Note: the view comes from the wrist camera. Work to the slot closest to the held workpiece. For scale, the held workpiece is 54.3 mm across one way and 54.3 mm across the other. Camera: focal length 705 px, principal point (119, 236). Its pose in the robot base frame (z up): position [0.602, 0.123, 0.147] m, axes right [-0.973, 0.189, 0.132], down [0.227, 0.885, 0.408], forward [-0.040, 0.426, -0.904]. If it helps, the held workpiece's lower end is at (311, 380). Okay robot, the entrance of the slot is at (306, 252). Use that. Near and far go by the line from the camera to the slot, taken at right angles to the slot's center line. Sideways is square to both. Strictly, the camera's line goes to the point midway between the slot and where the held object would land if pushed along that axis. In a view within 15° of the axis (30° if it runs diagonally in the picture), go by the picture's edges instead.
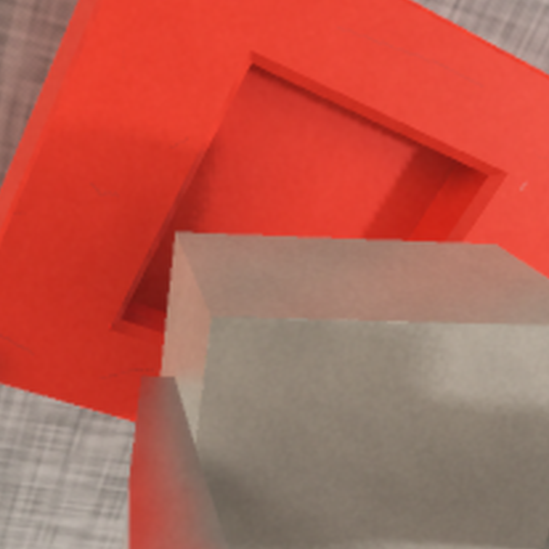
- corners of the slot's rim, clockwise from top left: (254, 65), (495, 178), (347, 399), (121, 324)
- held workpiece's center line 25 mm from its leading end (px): (368, 476)
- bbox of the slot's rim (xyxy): [121, 65, 495, 399]
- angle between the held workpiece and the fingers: 0°
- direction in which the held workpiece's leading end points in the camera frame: [-0.08, -0.36, 0.93]
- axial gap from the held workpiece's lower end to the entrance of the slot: 23 mm
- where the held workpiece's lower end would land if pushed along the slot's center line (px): (270, 315)
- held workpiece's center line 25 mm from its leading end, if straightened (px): (376, 482)
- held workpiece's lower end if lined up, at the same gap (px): (356, 309)

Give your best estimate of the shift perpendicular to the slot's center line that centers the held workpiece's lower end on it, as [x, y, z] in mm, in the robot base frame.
[-8.9, -12.6, 0.0]

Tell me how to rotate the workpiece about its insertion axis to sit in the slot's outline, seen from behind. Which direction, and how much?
Clockwise, 20 degrees

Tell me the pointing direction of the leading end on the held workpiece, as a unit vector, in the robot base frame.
[-0.04, 0.06, -1.00]

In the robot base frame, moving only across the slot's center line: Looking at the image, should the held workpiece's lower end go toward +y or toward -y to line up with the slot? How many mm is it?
-y, 13 mm

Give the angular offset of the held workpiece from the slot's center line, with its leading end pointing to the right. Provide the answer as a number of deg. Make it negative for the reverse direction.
1

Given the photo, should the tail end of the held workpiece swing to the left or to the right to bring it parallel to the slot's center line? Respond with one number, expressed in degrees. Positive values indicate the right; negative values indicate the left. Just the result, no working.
1

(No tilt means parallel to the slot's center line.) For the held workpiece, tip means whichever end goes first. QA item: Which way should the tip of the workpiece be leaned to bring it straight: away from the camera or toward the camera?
The tip should be leaned 4° toward the camera.

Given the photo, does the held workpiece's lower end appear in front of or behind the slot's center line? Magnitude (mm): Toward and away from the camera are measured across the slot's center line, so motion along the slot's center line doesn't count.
behind, 8 mm

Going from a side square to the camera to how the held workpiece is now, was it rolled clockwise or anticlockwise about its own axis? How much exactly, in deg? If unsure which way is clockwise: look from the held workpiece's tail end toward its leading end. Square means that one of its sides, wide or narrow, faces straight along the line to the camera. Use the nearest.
clockwise, 35°
